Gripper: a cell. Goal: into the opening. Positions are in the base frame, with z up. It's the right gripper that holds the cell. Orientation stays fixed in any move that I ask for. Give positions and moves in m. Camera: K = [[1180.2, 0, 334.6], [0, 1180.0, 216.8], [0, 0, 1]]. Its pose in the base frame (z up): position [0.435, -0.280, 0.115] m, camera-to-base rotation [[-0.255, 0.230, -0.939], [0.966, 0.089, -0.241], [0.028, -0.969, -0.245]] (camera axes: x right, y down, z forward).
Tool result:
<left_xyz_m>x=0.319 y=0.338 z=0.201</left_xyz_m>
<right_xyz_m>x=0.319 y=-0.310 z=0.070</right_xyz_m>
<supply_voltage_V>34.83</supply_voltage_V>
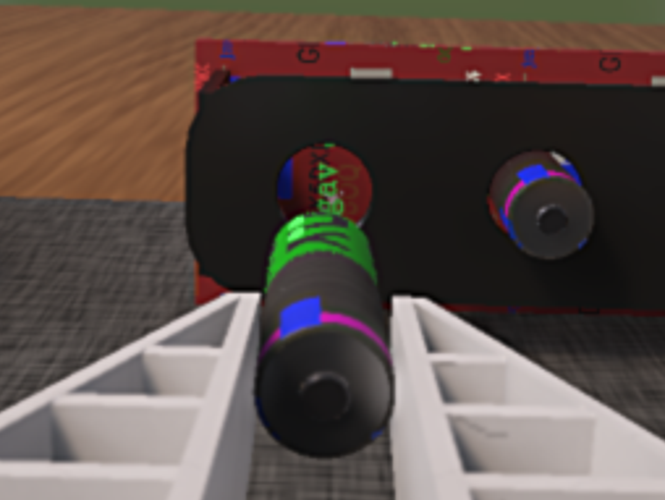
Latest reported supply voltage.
34.83 V
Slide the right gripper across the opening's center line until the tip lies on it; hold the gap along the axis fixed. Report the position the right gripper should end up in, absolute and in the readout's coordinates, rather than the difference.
x=0.319 y=-0.310 z=0.070
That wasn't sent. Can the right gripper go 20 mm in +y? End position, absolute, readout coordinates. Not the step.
x=0.319 y=-0.290 z=0.070
